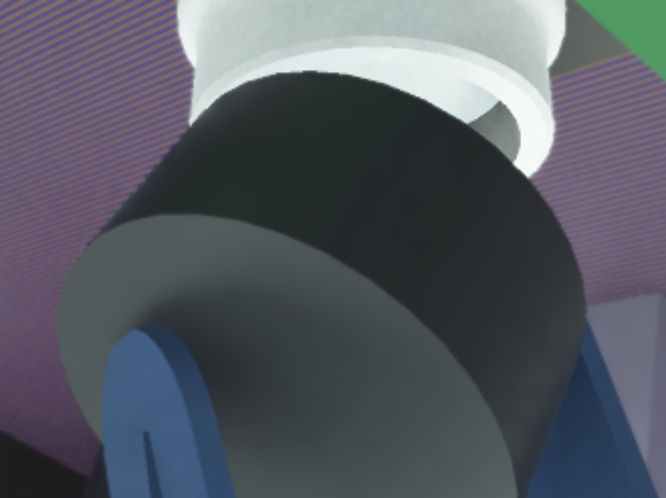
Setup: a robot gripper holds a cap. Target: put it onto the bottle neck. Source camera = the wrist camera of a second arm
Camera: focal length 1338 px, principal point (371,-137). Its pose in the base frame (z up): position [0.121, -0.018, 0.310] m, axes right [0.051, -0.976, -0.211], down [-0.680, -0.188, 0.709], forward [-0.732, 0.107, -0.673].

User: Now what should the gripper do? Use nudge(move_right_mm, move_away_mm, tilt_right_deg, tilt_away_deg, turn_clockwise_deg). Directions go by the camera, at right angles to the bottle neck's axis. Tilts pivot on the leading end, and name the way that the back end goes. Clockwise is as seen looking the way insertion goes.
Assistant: nudge(0.1, -0.3, 23, 21, 0)

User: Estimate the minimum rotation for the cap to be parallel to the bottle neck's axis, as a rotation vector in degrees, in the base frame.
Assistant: [25, -18, -3]

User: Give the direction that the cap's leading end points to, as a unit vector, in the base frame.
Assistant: [-0.29, -0.22, -0.93]

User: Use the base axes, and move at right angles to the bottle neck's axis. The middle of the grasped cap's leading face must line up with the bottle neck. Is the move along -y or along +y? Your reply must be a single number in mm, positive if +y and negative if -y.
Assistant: -0.1

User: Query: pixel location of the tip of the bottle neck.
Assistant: (371,145)

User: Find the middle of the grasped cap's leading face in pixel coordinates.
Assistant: (370,257)

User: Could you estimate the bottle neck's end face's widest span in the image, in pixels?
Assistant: 350 px

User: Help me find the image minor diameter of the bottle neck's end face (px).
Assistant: 178 px

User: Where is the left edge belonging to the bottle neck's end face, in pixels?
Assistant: (197,145)

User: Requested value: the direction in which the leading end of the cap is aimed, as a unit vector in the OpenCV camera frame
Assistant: [0.39, -0.42, 0.82]

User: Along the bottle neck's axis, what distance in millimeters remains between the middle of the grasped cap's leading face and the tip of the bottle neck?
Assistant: 12.2 mm

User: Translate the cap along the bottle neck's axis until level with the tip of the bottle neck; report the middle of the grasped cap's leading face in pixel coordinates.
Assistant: (370,147)
